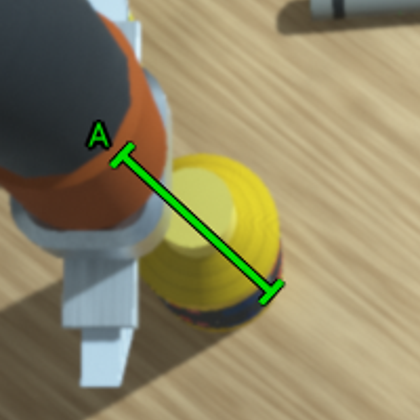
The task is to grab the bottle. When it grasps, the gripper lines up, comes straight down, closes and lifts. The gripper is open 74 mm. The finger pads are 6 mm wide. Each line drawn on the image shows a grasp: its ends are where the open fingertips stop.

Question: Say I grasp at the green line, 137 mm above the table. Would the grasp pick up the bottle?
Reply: Yes
